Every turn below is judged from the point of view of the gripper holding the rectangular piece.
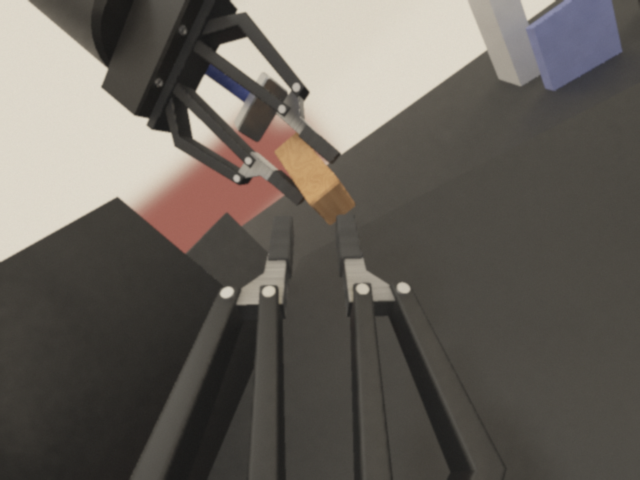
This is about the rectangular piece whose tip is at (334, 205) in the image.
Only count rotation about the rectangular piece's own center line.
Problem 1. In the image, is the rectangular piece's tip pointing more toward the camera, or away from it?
toward
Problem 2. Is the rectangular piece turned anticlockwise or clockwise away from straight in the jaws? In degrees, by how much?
anticlockwise, 15°
